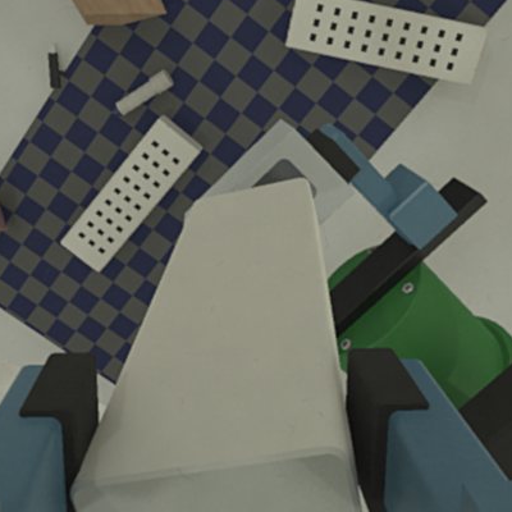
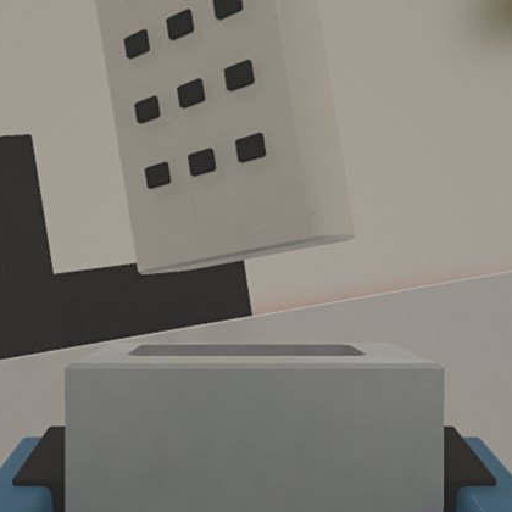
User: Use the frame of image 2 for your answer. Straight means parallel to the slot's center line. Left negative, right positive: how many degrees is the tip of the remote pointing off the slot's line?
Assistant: 9°
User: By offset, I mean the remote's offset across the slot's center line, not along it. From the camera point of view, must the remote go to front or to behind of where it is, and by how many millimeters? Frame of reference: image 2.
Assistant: To front, 5 mm
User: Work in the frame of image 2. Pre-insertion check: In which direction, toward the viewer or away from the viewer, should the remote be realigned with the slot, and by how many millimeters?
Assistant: Toward the viewer, 5 mm
